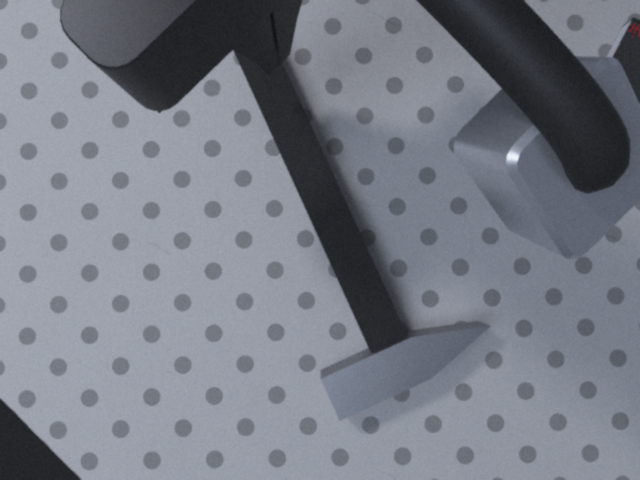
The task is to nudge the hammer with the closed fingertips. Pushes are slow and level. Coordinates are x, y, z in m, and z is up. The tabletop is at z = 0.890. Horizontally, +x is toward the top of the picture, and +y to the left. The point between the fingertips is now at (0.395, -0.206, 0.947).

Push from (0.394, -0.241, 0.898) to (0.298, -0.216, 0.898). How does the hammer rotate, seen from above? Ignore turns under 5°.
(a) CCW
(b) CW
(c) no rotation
a
